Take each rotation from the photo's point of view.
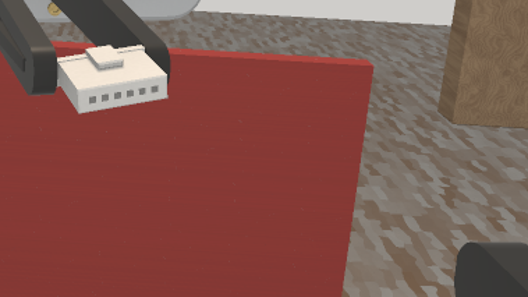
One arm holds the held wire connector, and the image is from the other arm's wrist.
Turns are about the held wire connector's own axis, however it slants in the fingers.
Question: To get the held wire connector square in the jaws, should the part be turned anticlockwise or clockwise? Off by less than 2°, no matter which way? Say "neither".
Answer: clockwise
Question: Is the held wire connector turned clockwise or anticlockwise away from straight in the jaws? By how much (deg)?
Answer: anticlockwise, 7°
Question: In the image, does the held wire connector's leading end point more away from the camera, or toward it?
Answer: toward
